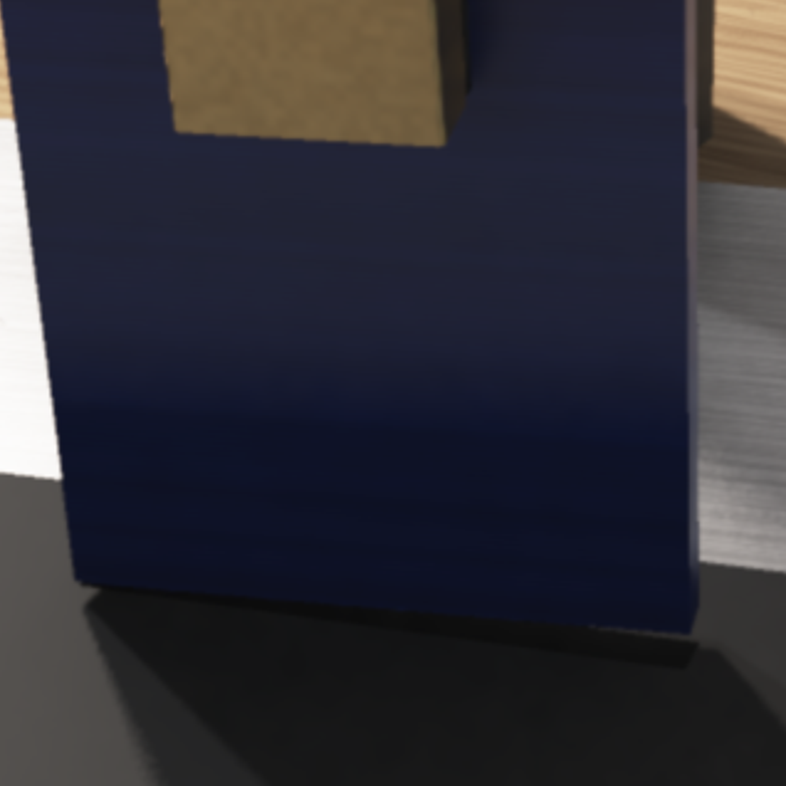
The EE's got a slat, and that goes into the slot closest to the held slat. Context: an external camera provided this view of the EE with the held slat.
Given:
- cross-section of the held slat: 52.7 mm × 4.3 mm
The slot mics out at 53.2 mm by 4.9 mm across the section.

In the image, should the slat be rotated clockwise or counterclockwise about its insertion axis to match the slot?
clockwise

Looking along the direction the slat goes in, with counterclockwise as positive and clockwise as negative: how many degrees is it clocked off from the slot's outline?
5°

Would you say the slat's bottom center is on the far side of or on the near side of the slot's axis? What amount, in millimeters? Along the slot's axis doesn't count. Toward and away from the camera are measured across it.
0.3 mm to the far side

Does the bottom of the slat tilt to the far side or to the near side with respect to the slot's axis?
Far side

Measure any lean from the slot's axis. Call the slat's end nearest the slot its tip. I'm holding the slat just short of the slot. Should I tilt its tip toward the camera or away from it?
Toward the camera.
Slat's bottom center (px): (382, 595)
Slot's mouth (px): (382, 613)
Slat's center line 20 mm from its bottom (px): (367, 386)
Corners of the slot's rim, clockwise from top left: (100, 560), (700, 642), (685, 669), (78, 585)
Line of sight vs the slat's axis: 57 degrees
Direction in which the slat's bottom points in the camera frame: [0.05, 0.82, 0.57]
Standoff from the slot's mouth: 1.6 mm
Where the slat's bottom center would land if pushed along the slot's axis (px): (382, 611)
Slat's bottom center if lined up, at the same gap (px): (382, 596)
